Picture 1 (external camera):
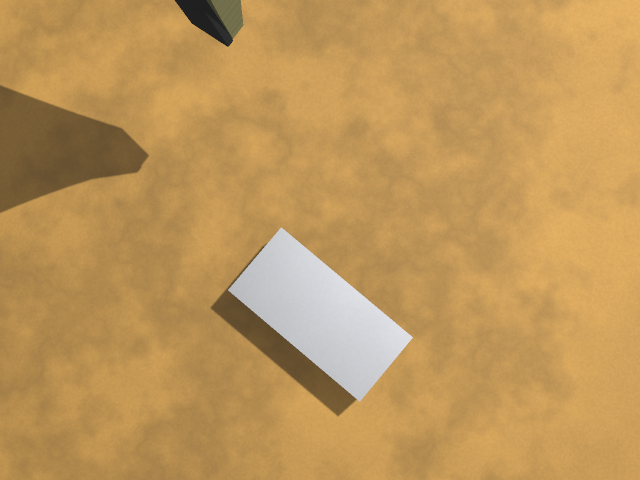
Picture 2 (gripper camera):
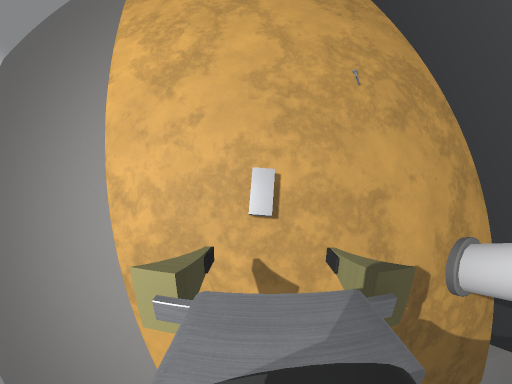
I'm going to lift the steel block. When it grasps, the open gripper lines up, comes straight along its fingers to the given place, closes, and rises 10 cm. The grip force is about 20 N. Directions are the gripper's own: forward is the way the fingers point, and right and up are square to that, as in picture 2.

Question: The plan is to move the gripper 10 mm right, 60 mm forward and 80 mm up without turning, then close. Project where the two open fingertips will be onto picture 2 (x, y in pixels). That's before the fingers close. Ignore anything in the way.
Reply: [235, 153] and [321, 156]

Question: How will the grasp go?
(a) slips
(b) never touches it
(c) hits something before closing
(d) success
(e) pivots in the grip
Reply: b
